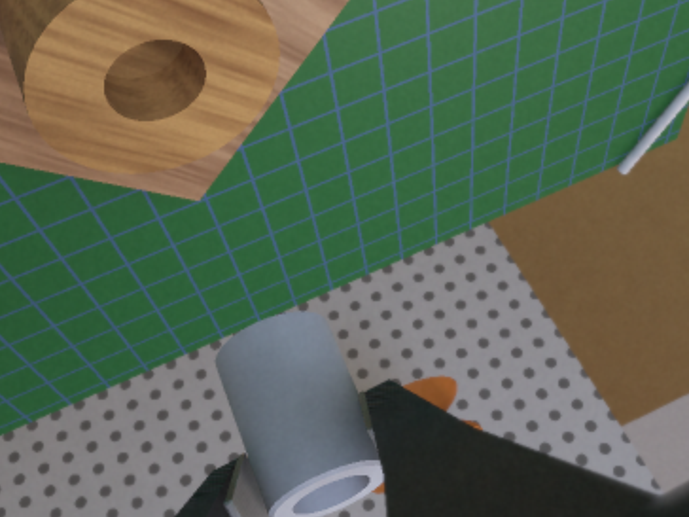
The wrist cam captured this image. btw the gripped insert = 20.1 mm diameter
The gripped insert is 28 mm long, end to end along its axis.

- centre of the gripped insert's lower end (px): (273, 345)
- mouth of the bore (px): (156, 82)
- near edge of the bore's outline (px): (139, 44)
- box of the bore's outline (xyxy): [103, 39, 205, 121]
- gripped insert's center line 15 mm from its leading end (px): (303, 423)
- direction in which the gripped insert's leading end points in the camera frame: [-0.39, -0.81, 0.45]
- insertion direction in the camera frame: [-0.42, -0.78, 0.47]
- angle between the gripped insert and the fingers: 57°
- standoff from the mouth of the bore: 68.2 mm
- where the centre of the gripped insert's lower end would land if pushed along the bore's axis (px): (154, 79)
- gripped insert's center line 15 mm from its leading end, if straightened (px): (306, 421)
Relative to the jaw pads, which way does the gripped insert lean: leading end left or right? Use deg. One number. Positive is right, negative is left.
+2
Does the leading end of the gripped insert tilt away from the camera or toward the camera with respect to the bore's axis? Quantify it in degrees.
2° toward
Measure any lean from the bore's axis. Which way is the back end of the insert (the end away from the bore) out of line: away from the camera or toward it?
Away from the camera
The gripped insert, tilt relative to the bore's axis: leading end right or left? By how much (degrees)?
2° right
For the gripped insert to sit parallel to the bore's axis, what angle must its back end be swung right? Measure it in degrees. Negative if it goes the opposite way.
+2
